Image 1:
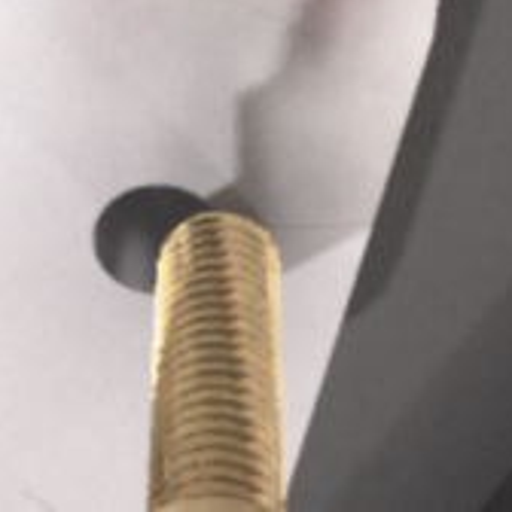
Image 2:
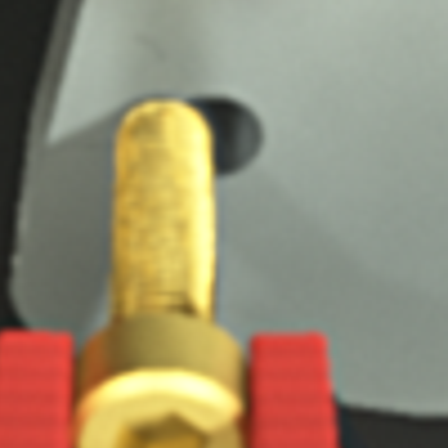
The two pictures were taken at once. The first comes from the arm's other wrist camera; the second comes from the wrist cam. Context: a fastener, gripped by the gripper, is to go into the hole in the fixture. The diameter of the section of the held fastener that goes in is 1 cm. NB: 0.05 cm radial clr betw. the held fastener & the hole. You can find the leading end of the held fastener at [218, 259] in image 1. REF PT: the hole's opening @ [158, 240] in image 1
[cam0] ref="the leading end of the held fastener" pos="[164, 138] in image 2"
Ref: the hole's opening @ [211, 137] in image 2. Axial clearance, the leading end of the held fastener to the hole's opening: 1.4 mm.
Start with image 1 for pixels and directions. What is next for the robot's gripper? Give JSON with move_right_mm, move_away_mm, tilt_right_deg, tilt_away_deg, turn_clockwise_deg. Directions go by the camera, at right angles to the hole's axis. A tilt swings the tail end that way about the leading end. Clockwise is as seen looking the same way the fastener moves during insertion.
{"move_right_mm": -5.1, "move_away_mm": -0.7, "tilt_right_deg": 0, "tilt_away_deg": 0, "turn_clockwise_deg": 0}
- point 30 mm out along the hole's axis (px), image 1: [145, 494]
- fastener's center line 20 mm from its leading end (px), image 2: [162, 259]
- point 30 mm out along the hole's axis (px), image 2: [215, 325]
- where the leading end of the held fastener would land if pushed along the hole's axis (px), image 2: [164, 130]
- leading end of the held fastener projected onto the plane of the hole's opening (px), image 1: [218, 249]
